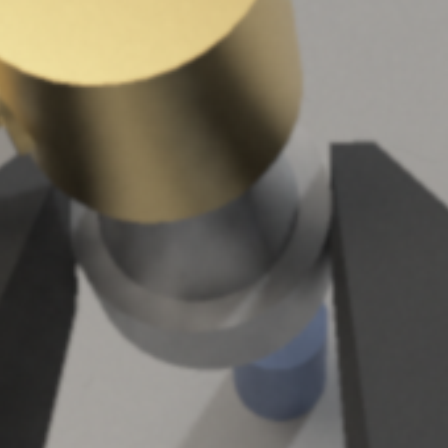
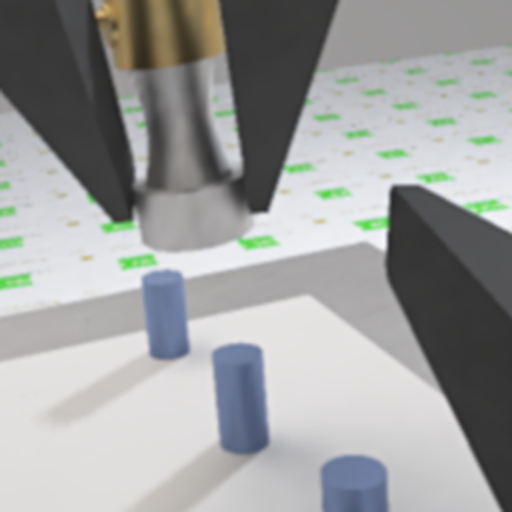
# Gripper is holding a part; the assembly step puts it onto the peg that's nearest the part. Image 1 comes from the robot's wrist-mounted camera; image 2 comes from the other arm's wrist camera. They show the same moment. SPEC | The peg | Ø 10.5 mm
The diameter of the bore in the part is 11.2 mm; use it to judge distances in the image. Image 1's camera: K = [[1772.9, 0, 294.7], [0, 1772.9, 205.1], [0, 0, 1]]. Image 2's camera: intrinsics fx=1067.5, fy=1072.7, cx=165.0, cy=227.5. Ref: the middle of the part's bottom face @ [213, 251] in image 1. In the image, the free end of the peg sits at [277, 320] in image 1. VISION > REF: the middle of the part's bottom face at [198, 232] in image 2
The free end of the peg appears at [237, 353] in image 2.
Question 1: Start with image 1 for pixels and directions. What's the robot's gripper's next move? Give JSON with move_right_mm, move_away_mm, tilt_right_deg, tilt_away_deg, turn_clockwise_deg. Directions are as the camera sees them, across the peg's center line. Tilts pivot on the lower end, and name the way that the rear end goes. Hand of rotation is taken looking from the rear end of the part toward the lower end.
{"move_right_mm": 5.5, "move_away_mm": 2.0, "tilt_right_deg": 4, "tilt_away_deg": 0, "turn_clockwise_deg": 0}
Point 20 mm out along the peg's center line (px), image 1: [274, 251]
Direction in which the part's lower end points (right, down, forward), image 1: [0.07, 0.37, 0.93]
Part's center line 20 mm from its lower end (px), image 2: [181, 130]
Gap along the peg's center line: 26 mm
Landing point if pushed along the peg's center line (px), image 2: [209, 359]
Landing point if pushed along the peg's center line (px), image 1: [225, 343]
